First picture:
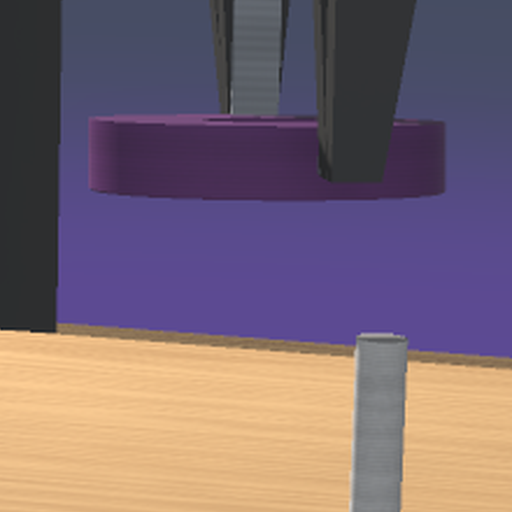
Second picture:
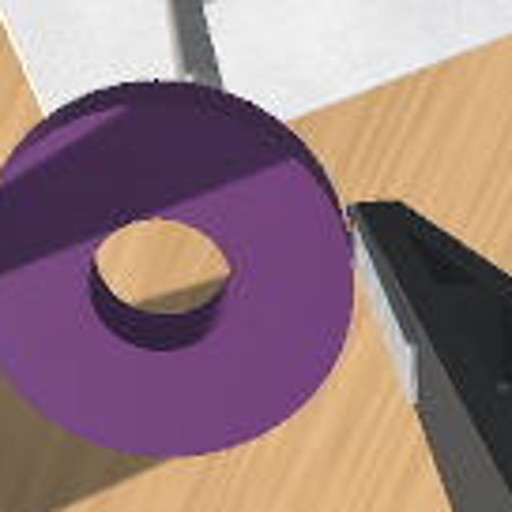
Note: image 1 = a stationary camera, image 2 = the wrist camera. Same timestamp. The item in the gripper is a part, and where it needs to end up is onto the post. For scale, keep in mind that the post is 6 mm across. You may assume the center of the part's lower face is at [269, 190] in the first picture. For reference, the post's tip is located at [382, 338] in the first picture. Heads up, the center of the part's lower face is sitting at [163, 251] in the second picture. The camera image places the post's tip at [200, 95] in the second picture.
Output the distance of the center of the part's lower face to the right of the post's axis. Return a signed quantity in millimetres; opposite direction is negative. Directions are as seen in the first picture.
-13.5
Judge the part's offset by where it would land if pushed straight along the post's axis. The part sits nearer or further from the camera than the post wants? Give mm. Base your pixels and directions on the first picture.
Further, 2.5 mm.
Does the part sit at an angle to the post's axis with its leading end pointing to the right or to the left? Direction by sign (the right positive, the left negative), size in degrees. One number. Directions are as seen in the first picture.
+2
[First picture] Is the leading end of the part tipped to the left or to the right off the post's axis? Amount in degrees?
2° right
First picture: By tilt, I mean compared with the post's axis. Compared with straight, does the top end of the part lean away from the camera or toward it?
away
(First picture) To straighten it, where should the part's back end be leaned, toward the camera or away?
It should be leaned toward the camera.
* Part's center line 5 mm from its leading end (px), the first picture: [269, 146]
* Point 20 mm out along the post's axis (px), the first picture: [389, 166]
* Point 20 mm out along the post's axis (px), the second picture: [212, 154]
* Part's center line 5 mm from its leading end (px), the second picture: [160, 272]
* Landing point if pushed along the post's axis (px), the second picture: [158, 195]
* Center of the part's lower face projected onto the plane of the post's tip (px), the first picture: [264, 329]
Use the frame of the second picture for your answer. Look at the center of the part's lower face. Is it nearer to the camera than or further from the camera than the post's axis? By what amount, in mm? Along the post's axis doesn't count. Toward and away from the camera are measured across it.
12.0 mm further
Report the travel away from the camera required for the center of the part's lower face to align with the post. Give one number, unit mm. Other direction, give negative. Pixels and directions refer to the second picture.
-12.0
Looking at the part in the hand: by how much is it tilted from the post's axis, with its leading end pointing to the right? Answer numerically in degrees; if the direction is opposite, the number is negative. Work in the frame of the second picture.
+5
